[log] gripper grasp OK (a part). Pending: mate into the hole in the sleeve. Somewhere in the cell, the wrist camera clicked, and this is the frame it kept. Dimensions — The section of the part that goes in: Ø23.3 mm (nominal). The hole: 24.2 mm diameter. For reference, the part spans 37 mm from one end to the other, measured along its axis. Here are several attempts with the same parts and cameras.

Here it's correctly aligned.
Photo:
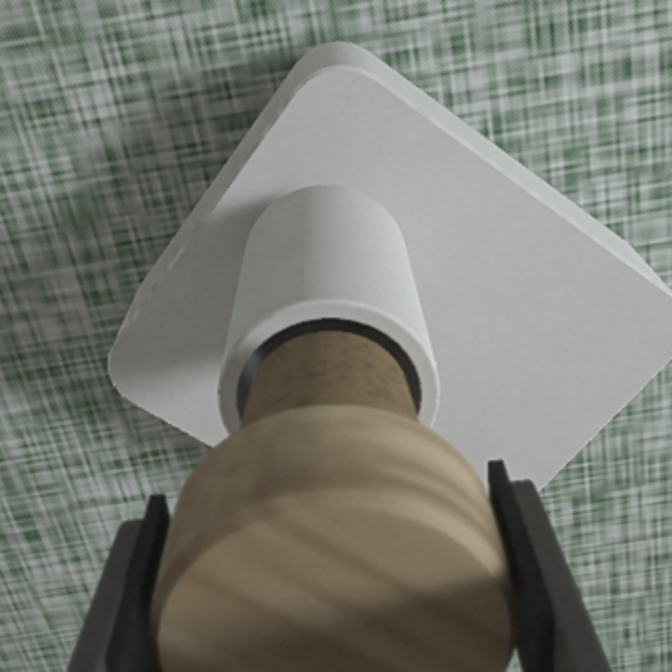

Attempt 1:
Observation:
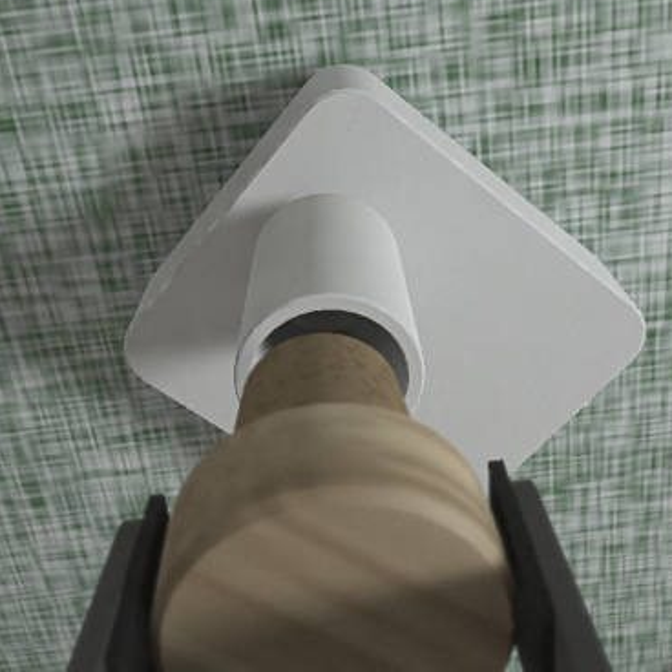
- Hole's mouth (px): (329, 380)

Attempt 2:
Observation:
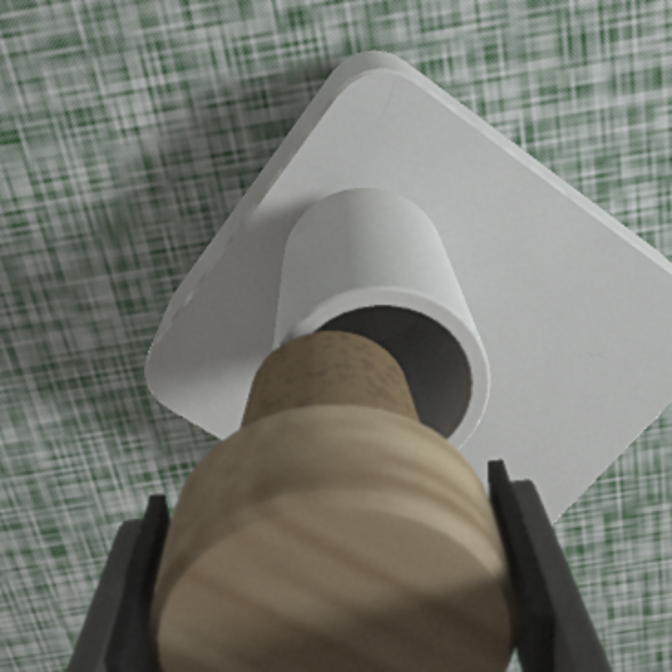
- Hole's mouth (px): (380, 389)

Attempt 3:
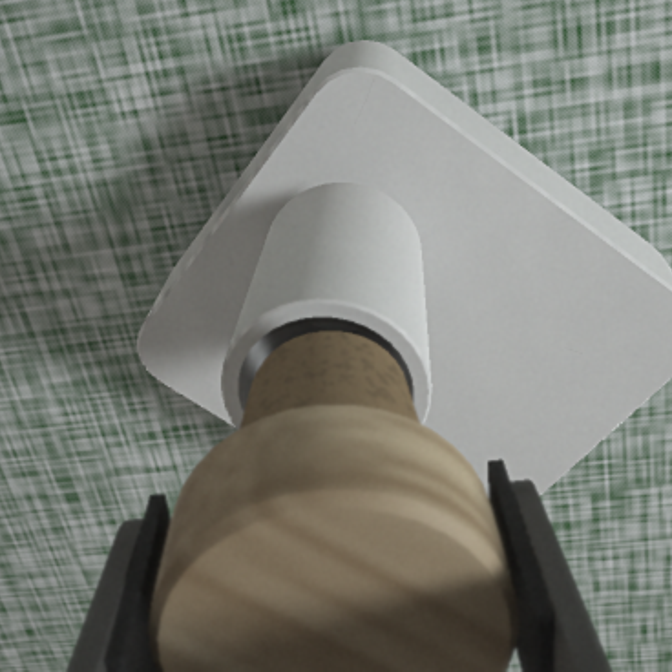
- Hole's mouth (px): (325, 393)

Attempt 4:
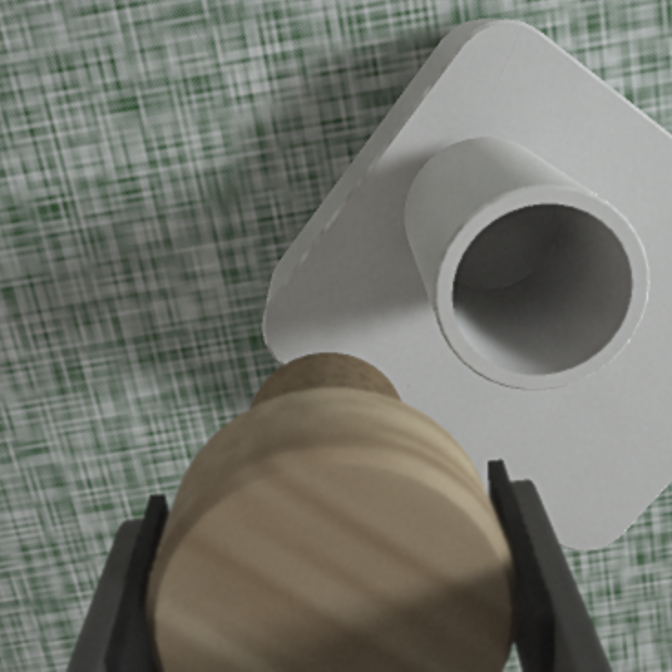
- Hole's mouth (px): (542, 291)

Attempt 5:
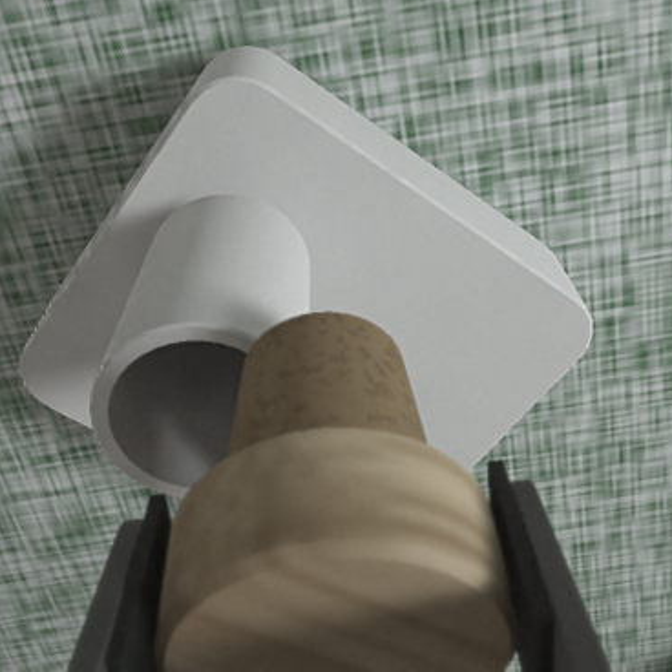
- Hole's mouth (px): (200, 418)

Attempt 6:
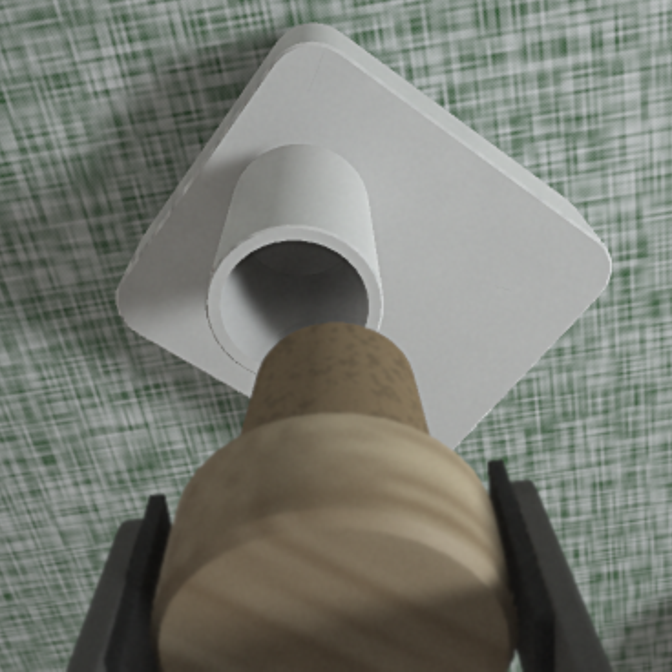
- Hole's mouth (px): (294, 308)

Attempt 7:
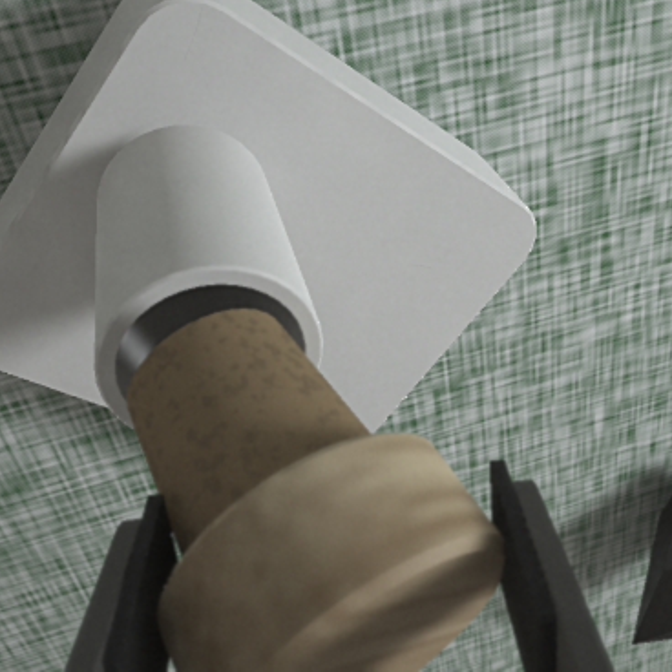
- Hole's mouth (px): (213, 363)
